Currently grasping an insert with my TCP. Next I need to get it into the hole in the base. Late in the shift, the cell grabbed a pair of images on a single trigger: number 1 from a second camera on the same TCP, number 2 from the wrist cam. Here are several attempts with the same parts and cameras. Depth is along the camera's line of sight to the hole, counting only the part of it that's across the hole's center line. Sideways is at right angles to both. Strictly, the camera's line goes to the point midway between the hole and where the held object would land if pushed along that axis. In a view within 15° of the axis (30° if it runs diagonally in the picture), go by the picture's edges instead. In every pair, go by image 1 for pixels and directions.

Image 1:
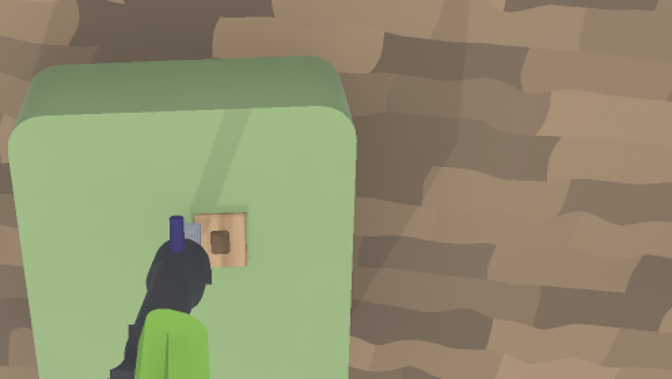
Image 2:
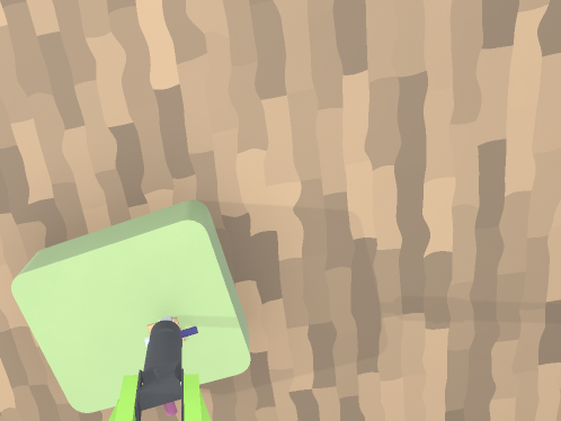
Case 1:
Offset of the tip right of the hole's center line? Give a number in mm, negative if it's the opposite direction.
-5.8
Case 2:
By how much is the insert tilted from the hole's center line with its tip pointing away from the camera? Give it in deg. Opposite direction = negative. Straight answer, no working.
6.2
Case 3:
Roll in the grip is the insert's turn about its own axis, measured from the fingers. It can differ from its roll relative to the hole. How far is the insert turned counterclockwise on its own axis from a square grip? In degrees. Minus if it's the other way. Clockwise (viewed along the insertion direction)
16.9
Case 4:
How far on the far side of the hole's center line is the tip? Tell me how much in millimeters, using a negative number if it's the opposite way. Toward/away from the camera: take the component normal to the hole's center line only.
-2.4
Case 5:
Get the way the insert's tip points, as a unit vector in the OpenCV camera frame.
[0.15, -0.40, 0.90]

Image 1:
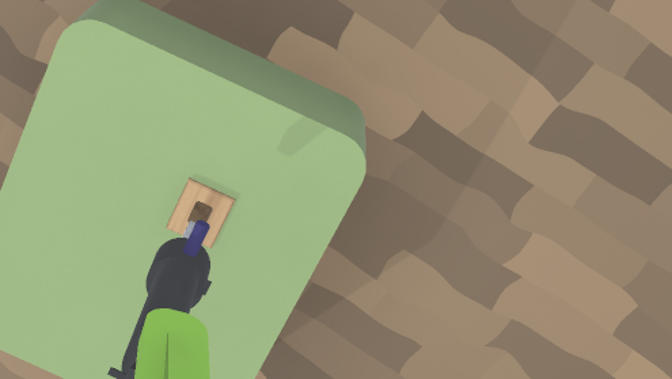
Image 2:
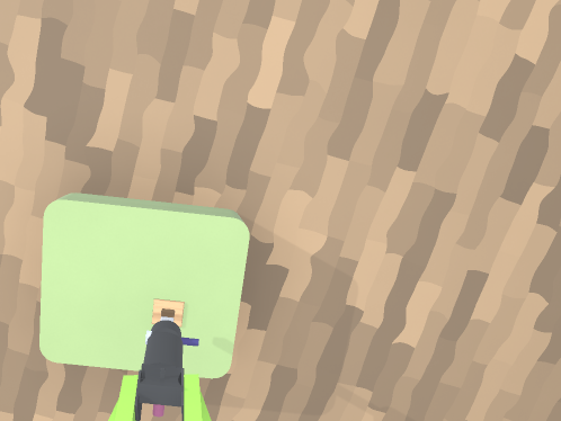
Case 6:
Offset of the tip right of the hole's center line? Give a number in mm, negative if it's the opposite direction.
-0.1
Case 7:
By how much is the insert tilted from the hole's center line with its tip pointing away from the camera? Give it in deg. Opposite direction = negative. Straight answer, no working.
-0.1
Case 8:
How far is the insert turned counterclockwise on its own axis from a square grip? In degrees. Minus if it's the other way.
-7.4
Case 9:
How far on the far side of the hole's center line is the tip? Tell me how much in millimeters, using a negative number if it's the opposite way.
0.1
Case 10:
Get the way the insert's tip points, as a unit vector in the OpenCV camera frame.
[0.15, -0.40, 0.90]

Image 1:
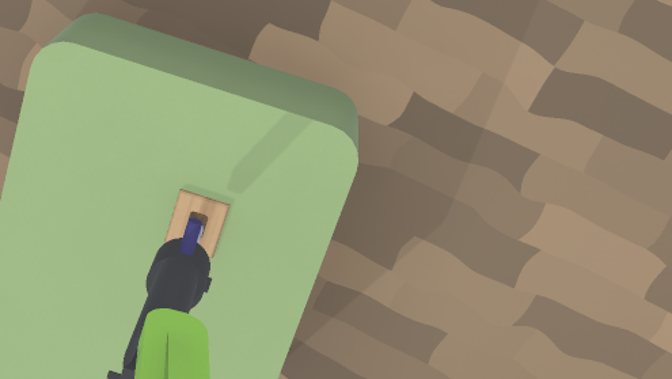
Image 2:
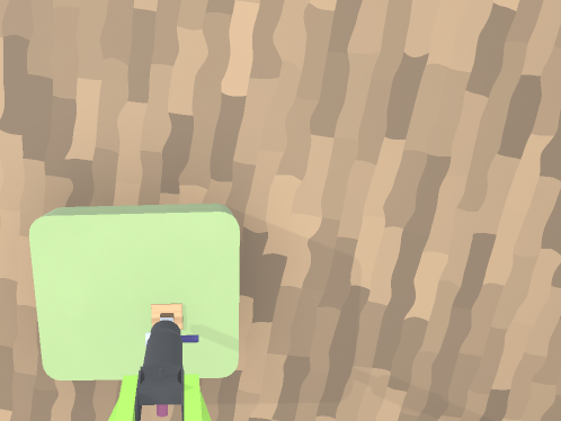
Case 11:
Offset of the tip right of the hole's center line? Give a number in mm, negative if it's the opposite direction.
0.0
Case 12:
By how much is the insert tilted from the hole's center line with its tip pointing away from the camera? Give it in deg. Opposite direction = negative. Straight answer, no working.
0.0
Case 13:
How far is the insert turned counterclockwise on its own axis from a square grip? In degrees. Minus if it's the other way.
0.0
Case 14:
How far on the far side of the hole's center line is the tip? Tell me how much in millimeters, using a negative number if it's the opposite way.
0.0
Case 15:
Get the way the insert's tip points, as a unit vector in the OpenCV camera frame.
[0.15, -0.40, 0.90]

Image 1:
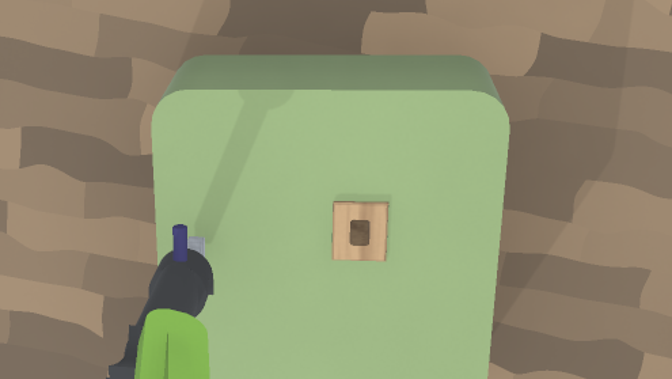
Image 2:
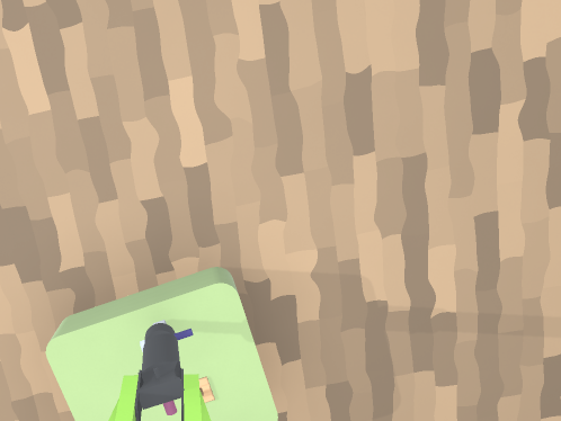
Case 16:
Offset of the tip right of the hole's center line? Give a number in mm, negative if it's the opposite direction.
-33.1
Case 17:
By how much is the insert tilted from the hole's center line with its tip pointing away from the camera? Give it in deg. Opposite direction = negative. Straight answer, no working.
2.8
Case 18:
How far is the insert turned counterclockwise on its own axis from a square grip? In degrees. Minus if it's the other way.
16.7
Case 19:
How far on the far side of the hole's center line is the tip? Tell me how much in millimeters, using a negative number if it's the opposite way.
9.1
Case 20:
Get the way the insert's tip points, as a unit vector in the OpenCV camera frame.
[0.16, -0.35, 0.92]

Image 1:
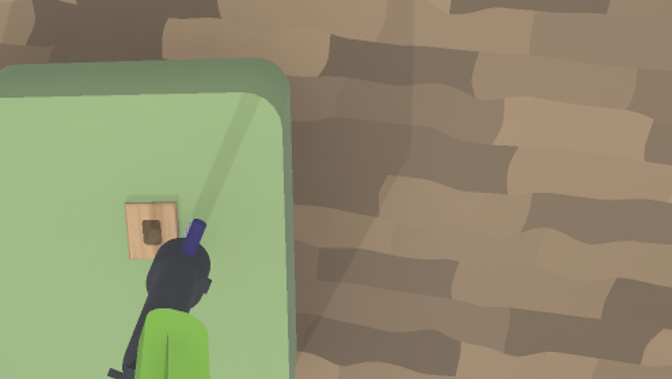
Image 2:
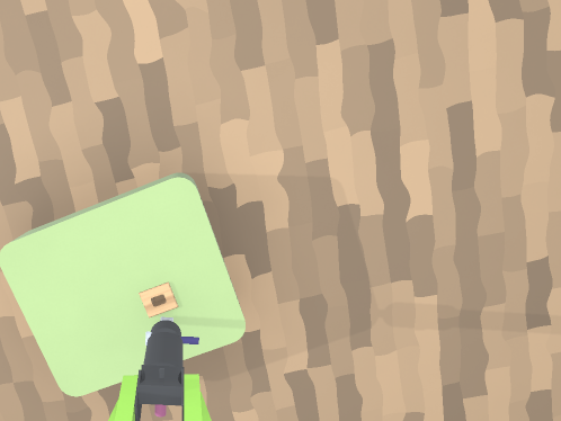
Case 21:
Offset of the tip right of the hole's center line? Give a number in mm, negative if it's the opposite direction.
8.2
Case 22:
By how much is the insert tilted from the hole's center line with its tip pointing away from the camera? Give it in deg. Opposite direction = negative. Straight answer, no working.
0.0
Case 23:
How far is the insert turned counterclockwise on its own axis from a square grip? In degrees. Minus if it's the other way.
-3.9
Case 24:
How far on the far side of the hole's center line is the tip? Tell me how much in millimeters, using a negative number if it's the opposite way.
-3.8
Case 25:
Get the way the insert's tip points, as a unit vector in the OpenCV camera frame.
[0.15, -0.40, 0.90]
